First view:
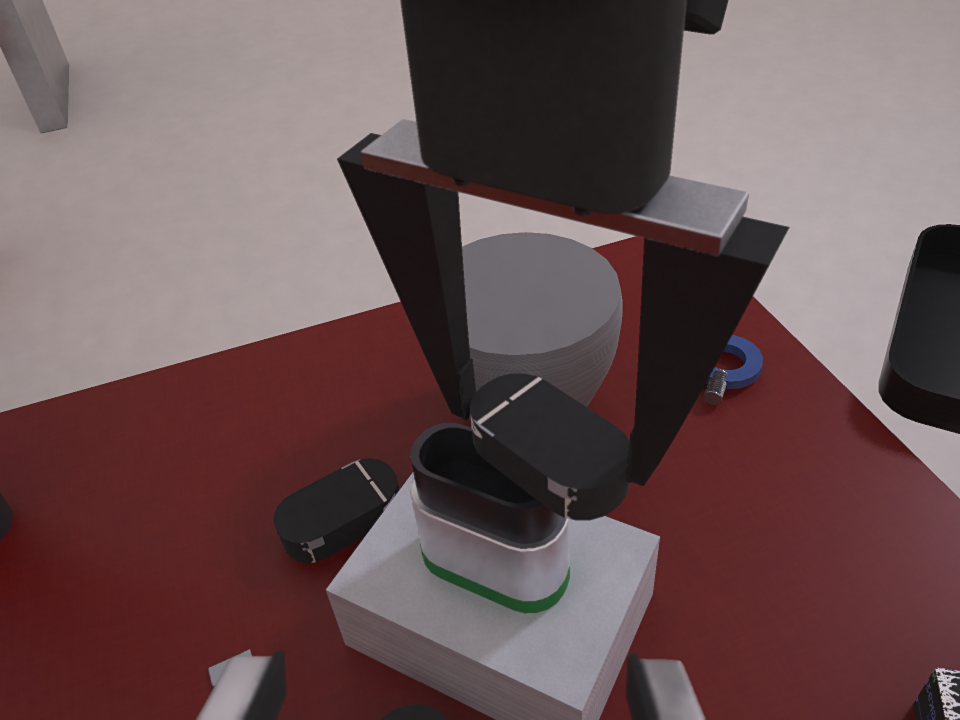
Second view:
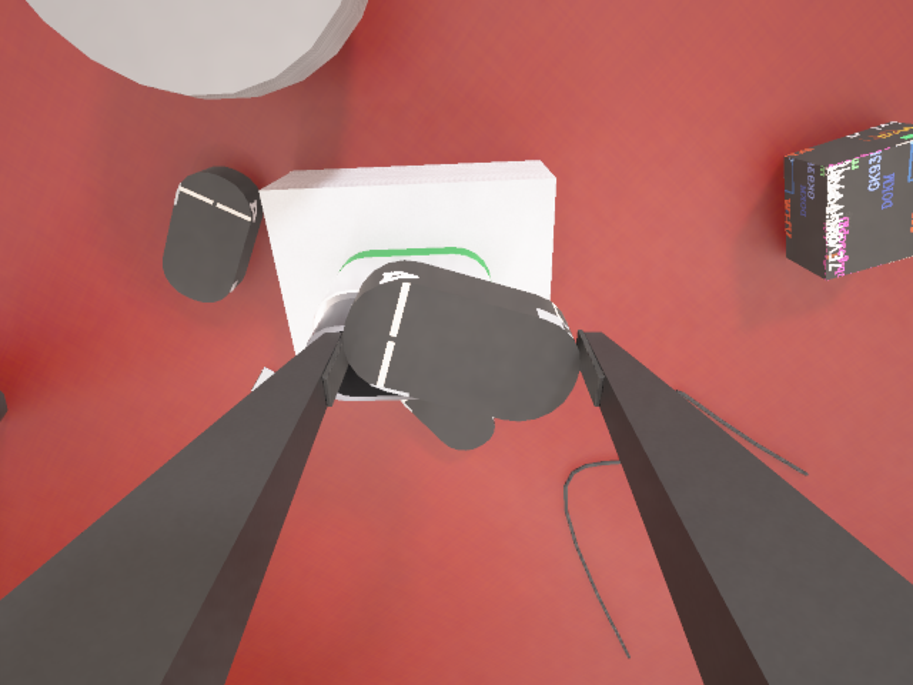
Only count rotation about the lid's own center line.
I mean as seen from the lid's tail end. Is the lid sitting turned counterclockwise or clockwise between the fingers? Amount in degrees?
clockwise, 16.7°
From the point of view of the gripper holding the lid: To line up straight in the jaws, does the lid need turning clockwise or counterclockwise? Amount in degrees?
counterclockwise, 16.7°
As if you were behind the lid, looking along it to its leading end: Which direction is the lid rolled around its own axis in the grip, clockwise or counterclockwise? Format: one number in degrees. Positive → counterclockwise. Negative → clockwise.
-16.7
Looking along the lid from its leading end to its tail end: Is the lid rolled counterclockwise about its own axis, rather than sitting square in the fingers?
yes
